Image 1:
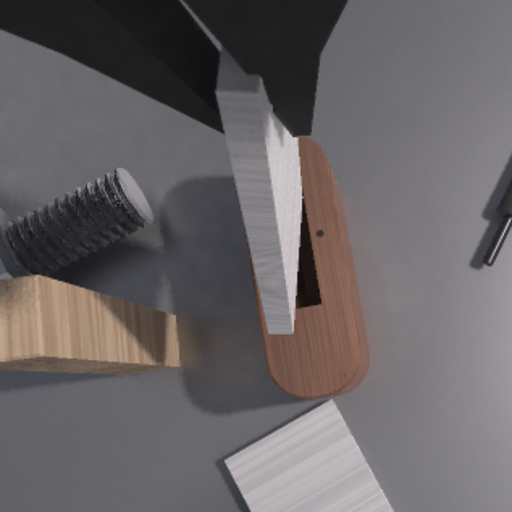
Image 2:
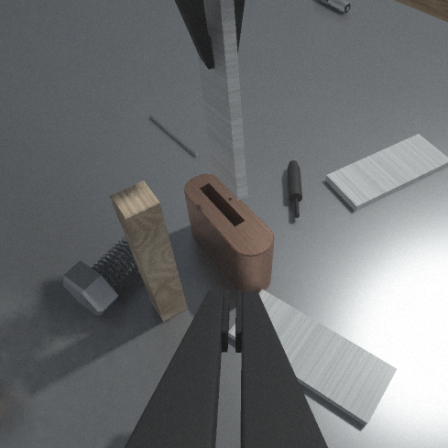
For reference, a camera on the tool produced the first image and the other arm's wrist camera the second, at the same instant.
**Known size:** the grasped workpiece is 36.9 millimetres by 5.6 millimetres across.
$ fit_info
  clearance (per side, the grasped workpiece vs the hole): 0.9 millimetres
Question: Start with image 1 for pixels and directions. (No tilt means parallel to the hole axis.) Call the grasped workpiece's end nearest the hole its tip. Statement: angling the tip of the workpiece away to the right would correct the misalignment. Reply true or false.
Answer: true
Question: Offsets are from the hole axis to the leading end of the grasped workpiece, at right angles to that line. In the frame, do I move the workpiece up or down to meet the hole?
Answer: up
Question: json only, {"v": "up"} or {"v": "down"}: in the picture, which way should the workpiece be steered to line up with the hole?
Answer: {"v": "up"}
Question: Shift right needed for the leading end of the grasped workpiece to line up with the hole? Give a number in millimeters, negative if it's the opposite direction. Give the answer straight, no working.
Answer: -1.5
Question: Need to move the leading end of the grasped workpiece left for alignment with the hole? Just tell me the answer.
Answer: Yes
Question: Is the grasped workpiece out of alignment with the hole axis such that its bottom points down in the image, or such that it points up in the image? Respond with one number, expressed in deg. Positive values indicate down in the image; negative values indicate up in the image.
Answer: 17.3
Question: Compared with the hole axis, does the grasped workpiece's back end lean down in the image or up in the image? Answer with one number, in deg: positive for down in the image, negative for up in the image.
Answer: -17.3
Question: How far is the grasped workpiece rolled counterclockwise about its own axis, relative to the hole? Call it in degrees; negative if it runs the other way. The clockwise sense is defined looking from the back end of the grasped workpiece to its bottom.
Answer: -11.1
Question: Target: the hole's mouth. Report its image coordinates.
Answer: (296, 237)
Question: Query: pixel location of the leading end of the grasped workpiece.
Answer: (286, 263)
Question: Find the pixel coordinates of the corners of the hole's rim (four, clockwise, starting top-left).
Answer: (271, 172), (298, 168), (322, 304), (294, 309)
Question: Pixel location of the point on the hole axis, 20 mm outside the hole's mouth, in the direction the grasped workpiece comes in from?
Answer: (285, 223)
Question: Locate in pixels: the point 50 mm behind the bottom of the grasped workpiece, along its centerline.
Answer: (270, 149)
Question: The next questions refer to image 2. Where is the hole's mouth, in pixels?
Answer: (221, 204)
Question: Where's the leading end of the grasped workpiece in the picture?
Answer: (229, 184)
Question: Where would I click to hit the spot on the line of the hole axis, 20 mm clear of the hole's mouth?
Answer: (219, 180)
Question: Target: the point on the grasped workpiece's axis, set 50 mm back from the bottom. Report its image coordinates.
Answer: (219, 88)
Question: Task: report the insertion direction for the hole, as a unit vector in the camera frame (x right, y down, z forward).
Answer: [0.03, 0.54, 0.84]
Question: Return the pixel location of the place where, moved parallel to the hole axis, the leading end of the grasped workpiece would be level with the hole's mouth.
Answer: (230, 215)
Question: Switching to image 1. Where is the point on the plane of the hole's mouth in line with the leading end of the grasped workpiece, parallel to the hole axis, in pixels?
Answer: (300, 277)
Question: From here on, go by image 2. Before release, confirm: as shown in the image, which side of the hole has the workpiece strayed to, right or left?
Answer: Right
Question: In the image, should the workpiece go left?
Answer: Yes
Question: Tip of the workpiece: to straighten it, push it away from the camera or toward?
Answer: Away
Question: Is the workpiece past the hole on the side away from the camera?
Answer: No
